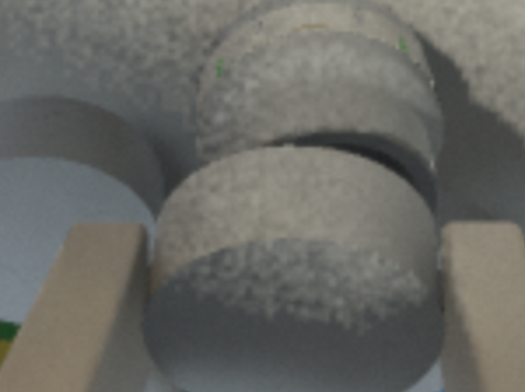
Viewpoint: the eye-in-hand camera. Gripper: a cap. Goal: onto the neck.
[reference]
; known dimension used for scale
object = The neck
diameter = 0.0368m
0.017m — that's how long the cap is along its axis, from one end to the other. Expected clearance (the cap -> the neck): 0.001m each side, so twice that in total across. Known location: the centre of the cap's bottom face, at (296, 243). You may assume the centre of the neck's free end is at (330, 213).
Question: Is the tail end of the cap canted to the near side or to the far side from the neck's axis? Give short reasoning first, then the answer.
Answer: Leading end at (296, 243)
10 mm back along its center line: (295, 295)
If it were straight, that would be at (301, 292)
The difference has a component of 3.1 px to the far side
At about 4.56 px/mm, that's 3.1 / 4.56 = 0.7 mm
Its tail end leans asin(0.7 / 10) = 4° that way, so its leading end points to the near side
=> far side
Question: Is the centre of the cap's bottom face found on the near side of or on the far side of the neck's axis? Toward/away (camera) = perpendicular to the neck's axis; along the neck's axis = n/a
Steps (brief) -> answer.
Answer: Leading end at (296, 243), neck at (330, 213)
Gap along the axis ≈ 10.1 mm
Pushed straight on, it lands at (291, 198)
Its miss has a component of 19.4 px to the near side
Scale that way ≈ 4.42 px/mm
Offset = 19.4 / 4.42 = 4.4 mm
=> near side
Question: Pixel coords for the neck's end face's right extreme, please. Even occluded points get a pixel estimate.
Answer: (436, 200)
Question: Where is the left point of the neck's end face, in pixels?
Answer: (224, 226)
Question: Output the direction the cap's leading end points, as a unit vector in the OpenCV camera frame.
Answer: [0.00, -0.66, 0.75]
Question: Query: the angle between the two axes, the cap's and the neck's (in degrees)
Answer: 7 degrees
